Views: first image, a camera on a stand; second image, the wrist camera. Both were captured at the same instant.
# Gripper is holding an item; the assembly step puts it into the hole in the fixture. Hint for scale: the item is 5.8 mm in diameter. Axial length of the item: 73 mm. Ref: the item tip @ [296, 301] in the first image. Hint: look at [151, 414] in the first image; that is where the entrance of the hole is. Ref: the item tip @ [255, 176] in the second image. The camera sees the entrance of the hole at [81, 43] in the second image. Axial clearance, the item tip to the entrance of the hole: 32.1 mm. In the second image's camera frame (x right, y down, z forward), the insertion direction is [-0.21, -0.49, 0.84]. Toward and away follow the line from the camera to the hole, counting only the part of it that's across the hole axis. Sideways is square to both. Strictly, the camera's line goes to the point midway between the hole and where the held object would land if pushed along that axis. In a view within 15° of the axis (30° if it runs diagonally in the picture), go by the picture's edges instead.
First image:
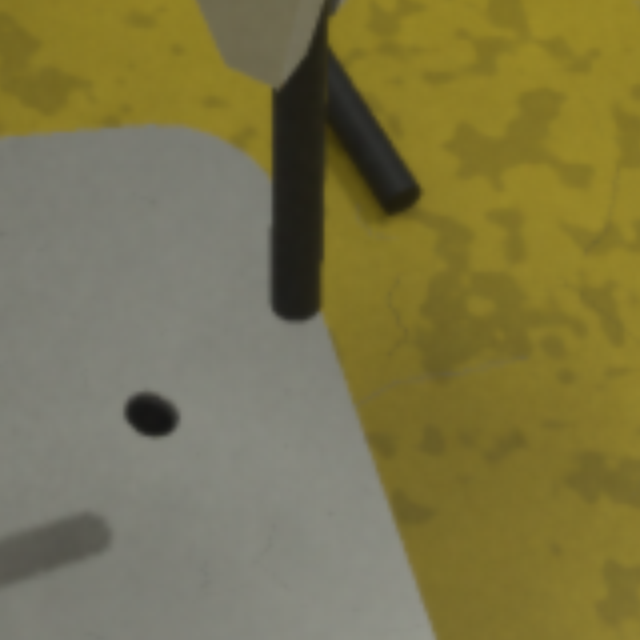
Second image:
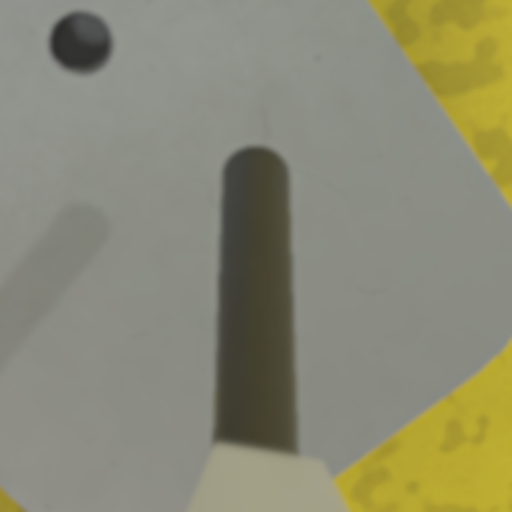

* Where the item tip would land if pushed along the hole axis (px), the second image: [186, 57]
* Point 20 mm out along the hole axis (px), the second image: [110, 113]

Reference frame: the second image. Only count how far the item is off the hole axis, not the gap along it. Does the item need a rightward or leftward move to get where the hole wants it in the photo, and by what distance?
Leftward, 9 mm

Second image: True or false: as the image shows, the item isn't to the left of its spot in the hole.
True
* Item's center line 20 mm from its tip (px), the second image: [255, 303]
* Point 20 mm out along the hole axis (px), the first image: [191, 314]

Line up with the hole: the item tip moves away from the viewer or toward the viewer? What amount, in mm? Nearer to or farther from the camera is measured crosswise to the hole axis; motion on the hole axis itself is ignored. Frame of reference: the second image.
6 mm toward

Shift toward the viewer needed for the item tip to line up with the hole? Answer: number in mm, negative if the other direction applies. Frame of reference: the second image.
6
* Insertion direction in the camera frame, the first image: [-0.16, 0.56, 0.81]
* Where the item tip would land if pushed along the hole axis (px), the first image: [227, 462]
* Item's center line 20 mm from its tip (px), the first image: [297, 195]

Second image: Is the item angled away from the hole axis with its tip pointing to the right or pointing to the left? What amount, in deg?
14° right

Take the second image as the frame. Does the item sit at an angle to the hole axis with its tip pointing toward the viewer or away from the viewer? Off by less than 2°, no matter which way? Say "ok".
ok

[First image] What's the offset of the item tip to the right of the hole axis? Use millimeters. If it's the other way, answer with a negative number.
10

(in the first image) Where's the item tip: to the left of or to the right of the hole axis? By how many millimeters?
10 mm right

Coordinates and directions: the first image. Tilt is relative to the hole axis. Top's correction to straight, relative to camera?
6° away from the camera.
